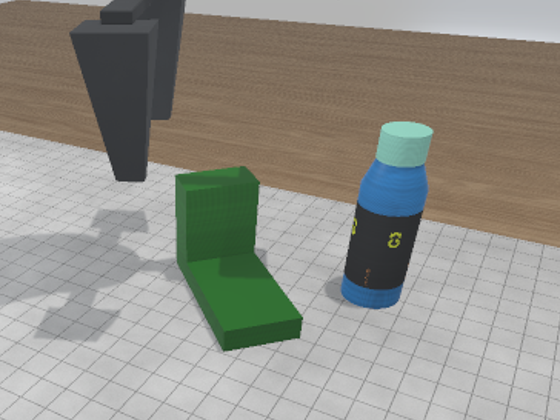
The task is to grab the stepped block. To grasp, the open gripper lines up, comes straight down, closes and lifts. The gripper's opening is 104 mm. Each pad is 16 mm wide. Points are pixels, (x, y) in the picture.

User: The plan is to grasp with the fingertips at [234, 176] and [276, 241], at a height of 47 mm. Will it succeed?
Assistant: Yes
